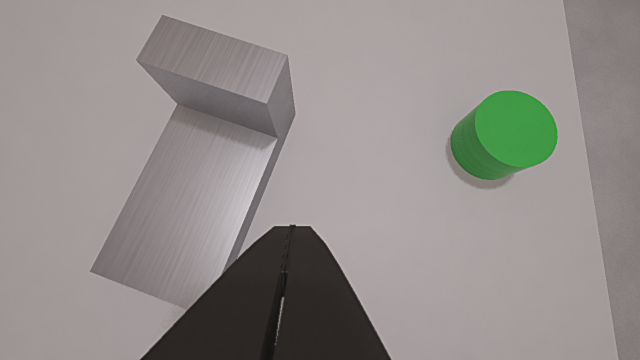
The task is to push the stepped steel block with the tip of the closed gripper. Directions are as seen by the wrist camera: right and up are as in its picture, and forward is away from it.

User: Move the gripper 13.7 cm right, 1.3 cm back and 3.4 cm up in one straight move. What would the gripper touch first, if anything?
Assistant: Nothing

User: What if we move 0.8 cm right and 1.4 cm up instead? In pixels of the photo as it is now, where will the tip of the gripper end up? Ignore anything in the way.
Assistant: (310, 206)
